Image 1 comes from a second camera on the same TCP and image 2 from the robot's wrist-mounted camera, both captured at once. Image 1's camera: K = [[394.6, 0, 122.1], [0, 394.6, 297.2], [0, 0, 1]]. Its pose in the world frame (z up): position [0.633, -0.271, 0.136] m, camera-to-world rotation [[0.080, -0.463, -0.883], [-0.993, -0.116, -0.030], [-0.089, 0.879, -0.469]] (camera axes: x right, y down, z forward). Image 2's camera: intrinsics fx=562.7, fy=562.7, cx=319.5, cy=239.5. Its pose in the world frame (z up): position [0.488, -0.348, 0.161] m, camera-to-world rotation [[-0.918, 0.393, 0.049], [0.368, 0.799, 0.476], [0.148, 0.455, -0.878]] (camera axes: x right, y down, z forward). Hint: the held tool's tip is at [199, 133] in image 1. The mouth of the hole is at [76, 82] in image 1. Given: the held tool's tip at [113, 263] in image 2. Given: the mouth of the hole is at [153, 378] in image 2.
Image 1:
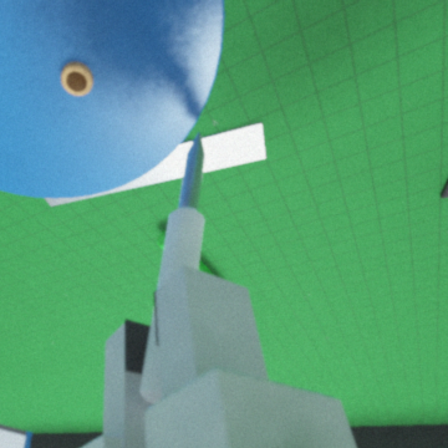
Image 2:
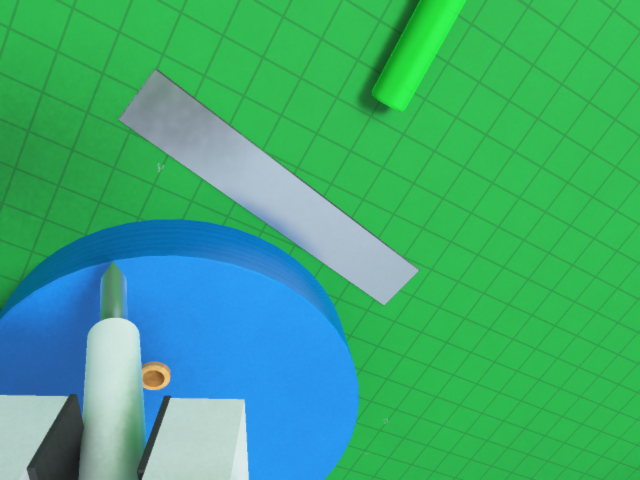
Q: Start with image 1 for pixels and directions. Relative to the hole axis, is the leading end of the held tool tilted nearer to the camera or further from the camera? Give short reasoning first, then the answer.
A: If it were straight, the held tool would be seen about 39° from end-on
It's seen about 46° from end-on
Its tail end leans 46 - 39 = 7° further from the camera, so its leading end points nearer to the camera
Answer: nearer

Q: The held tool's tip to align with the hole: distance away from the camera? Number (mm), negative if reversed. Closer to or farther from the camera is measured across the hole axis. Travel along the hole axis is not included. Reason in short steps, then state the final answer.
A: Image 1: leading end at [199, 133], hole at [76, 82]
Image 2: leading end at [113, 263], hole at [153, 378]
Let g be the gap along the axis, d the offset away from image 1's camera, and s the offset to the right in image 1
s ≈ 39.2 mm
In image 1 it looks 2.1 mm out along the axis: 0.57 g + 0.79 d - 0.21 s = 2.1
In image 2 it looks -28.0 mm out along the axis: 0.66 g - 0.47 d - 0.59 s = -28.0
Solving: g = 1.3 mm, d = 12.2 mm
Answer: -12.2

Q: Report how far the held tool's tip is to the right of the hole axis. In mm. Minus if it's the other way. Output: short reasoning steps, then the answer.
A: Leading end at [199, 133], hole at [76, 82]
Gap along the axis ≈ 1.4 mm
Pushed straight in, it lands at [199, 130]
Its miss has a component of 126.8 px to the right
Scale that way ≈ 3.23 px/mm
Offset = 126.8 / 3.23 = 39.3 mm
Answer: 39.3

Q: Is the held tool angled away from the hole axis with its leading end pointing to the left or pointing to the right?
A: right
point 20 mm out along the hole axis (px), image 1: [65, 127]
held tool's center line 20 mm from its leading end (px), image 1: [191, 184]
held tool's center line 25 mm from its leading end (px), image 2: [113, 318]
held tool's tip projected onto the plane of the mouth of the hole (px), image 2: [114, 260]
